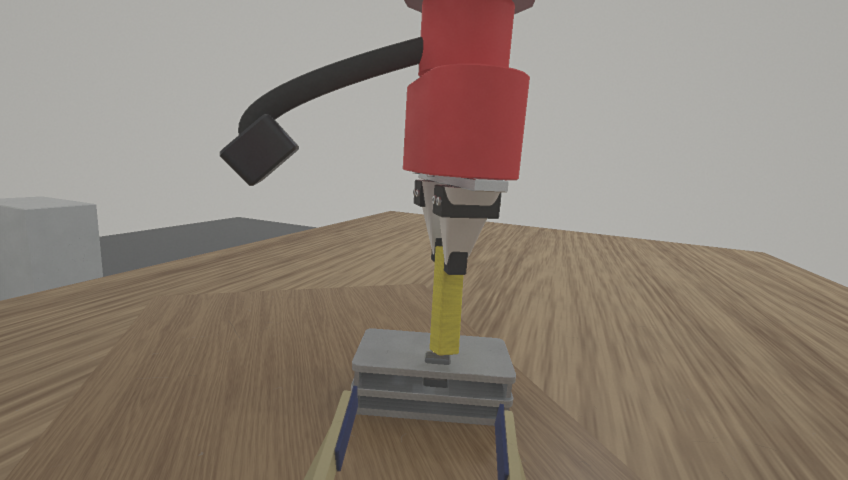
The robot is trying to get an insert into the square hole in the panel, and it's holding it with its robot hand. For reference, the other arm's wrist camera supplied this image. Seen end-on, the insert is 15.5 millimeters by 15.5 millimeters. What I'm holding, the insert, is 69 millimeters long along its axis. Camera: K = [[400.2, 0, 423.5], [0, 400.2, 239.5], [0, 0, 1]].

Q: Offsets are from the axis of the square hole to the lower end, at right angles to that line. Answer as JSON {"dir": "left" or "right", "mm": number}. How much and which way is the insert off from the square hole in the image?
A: {"dir": "right", "mm": 3.9}

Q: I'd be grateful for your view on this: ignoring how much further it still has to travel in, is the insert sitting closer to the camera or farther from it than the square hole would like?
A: closer

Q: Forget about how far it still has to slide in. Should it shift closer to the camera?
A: No

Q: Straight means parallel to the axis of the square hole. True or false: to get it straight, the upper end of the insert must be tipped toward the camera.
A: True

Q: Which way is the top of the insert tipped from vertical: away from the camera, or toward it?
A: away
